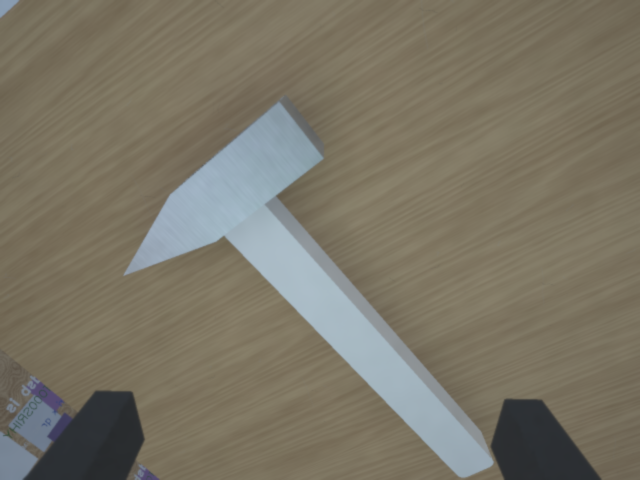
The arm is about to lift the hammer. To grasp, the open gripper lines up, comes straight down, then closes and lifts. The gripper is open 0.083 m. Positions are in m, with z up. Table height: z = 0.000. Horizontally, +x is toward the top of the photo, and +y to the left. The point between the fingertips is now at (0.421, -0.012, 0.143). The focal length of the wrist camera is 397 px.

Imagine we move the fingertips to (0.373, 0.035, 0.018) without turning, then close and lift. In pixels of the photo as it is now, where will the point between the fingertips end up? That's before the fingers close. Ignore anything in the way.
(238, 294)

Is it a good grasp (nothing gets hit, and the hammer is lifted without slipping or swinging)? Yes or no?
No

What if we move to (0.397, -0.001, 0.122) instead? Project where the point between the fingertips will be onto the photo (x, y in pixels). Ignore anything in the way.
(282, 418)
